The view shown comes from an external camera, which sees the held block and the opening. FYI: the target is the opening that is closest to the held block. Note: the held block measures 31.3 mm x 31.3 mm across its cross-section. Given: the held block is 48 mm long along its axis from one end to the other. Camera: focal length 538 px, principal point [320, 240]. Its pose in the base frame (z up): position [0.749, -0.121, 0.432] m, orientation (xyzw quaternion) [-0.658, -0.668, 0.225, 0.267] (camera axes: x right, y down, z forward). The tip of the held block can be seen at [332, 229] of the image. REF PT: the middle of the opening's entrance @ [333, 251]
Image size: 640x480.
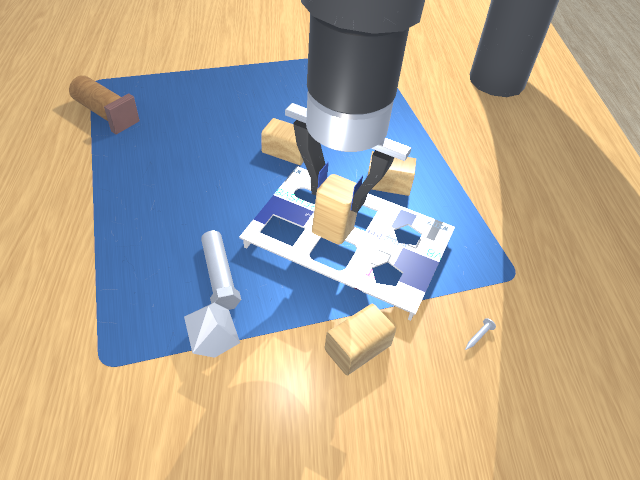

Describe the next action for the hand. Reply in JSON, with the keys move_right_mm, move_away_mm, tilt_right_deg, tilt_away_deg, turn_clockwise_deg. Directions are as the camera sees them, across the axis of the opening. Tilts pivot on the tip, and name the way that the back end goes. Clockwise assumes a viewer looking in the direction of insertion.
{"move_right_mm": 3.0, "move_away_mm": -9.5, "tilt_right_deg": -2, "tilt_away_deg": -5, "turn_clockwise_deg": -2}
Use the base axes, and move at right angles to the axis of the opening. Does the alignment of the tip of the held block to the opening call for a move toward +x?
Yes
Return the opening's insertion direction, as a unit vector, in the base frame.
[0.00, 0.00, -1.00]
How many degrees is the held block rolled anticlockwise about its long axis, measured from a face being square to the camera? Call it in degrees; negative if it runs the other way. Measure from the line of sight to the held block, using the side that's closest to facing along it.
-20
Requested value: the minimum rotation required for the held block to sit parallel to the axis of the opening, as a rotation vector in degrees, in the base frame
[3, 5, 0]
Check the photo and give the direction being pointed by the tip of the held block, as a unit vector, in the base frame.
[0.08, -0.05, -1.00]
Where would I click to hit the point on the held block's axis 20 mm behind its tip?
[335, 212]
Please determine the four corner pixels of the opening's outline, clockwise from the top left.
[324, 231], [359, 245], [343, 272], [306, 257]
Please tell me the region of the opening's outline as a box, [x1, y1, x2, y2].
[306, 231, 359, 272]
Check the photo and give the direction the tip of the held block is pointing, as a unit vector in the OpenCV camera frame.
[-0.11, 0.71, 0.70]
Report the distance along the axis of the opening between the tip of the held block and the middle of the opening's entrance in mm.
19.5 mm
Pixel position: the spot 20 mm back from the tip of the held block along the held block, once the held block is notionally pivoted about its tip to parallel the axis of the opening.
[334, 214]
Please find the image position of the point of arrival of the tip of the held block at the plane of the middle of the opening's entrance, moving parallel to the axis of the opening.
[331, 243]
